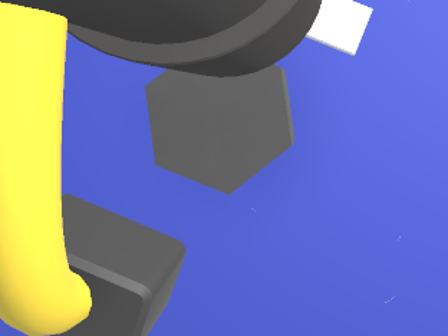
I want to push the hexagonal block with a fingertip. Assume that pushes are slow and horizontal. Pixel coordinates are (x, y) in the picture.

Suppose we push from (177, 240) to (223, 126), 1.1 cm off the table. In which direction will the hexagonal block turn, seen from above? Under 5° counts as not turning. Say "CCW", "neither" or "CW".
neither
